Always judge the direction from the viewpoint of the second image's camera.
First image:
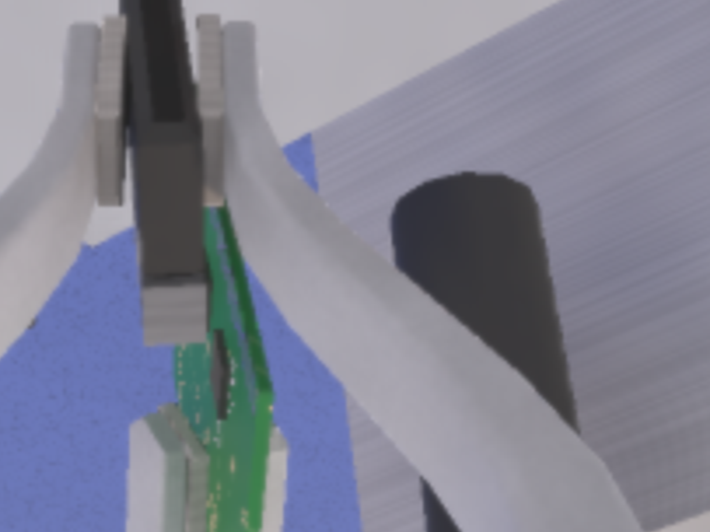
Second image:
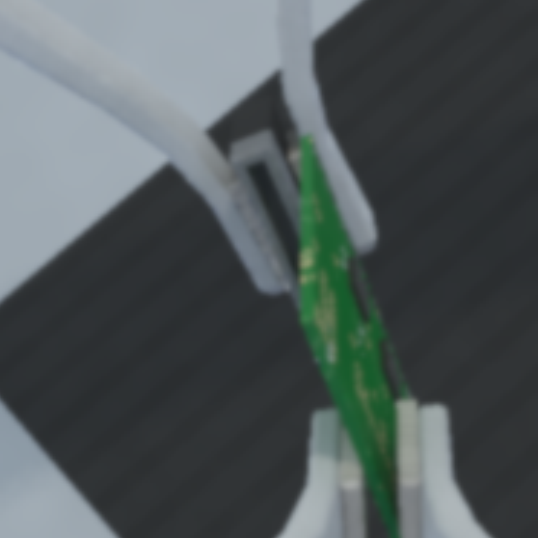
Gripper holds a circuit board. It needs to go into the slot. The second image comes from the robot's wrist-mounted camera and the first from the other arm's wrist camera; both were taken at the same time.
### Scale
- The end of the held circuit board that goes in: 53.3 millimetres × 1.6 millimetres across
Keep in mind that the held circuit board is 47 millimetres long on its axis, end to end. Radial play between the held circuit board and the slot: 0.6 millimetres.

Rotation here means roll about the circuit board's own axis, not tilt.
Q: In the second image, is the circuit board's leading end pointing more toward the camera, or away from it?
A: Away
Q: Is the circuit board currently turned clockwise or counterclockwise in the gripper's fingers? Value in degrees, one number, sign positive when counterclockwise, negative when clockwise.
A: 15
